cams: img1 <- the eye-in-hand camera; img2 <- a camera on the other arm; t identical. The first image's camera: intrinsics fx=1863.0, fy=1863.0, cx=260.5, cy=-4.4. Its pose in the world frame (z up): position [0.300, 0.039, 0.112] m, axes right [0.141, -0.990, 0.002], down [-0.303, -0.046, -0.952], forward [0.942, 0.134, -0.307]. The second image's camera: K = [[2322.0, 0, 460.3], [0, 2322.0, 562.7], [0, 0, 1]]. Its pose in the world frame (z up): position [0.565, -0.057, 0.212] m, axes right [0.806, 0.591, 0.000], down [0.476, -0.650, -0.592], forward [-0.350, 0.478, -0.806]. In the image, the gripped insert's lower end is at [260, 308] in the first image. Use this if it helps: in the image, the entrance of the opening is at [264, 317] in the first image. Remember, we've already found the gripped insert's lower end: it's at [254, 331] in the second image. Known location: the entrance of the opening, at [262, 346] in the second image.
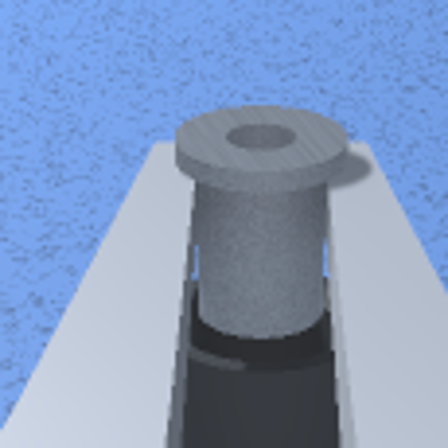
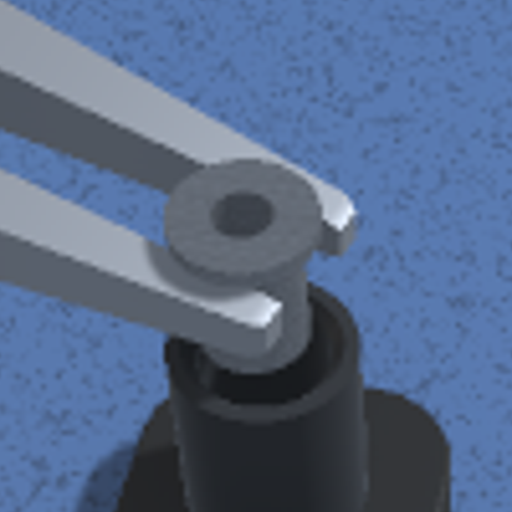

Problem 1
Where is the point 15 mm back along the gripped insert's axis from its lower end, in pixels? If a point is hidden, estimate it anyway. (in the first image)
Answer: [261, 156]

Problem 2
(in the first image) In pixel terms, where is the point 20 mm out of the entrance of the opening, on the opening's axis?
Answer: [264, 115]

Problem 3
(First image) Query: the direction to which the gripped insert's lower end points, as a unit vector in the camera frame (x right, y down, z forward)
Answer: [-0.01, 0.95, 0.30]

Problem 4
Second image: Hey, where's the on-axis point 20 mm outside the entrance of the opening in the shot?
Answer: [248, 208]

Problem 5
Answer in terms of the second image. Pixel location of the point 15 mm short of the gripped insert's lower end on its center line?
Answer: [243, 228]

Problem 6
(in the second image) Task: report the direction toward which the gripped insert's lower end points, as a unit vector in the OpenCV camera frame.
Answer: [0.00, 0.59, 0.81]

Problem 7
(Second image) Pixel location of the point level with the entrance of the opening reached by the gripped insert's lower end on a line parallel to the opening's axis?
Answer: [255, 340]

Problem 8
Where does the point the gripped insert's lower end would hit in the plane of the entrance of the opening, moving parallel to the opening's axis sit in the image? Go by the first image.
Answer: [260, 322]
